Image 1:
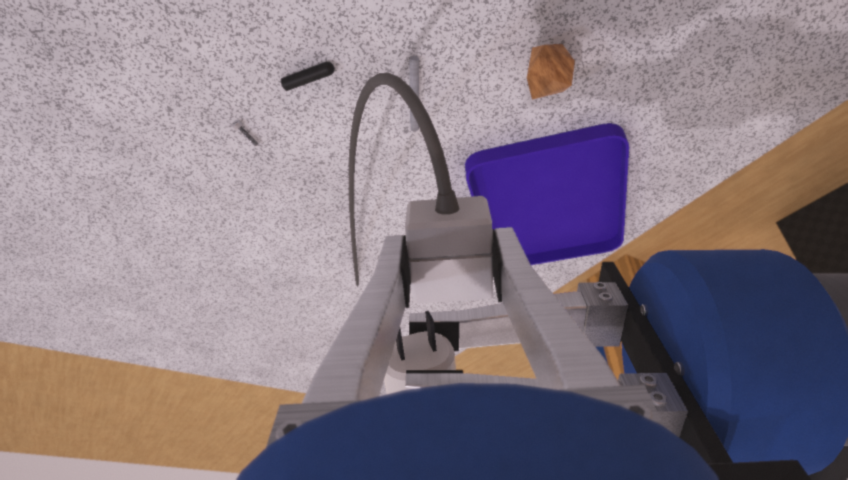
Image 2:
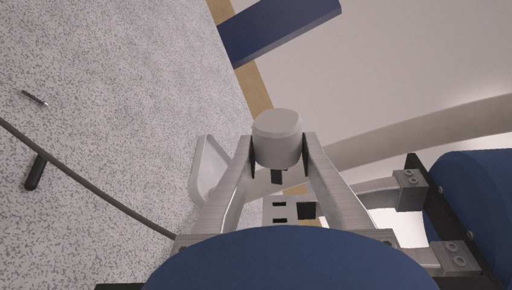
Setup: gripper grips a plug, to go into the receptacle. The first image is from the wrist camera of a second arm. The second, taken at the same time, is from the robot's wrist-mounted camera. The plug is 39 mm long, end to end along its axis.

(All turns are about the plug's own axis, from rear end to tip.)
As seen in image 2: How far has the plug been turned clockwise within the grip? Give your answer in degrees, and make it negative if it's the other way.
17
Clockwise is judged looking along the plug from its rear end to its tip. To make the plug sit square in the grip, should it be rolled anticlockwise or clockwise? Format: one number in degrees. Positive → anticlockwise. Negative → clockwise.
17
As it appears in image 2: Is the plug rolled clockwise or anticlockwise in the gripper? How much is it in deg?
Clockwise, 17°
